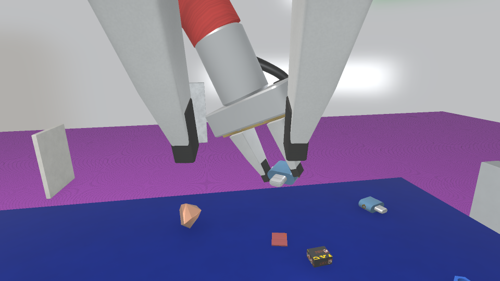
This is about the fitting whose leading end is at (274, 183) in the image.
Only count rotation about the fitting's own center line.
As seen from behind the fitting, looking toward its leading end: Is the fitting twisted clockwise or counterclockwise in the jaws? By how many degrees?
Counterclockwise, 22°
